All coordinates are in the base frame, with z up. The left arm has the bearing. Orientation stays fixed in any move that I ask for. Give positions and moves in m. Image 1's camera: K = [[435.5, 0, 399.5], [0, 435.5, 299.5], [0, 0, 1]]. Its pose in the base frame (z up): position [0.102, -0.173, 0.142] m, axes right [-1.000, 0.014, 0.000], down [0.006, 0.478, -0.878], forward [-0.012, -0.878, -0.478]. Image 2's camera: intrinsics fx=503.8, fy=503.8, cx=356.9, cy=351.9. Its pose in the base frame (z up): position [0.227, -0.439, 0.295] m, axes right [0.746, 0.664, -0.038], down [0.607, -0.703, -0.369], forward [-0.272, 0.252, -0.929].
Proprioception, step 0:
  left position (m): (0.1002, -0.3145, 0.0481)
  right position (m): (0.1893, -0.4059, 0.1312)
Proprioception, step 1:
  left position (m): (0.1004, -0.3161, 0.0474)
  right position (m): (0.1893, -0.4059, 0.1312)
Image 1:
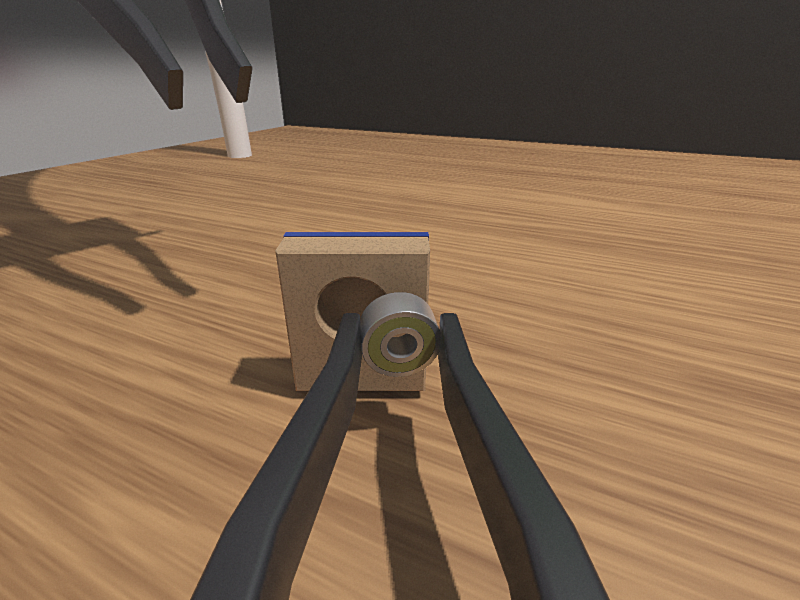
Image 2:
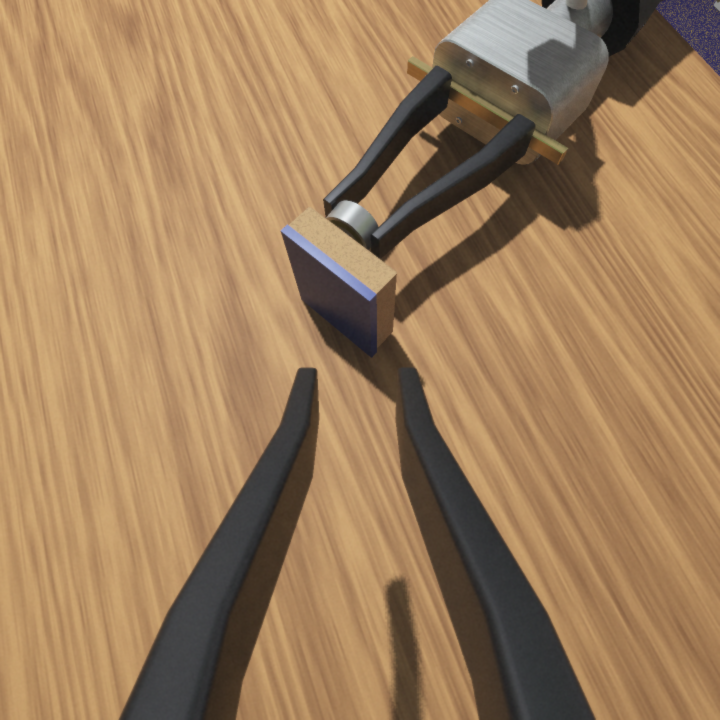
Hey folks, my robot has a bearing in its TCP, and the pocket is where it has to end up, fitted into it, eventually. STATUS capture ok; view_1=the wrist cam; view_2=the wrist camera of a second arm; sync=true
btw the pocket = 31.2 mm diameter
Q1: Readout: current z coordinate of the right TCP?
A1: 0.1312 m
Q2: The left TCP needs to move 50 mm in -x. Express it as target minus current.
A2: (-0.0500, 0.0000, 0.0000)
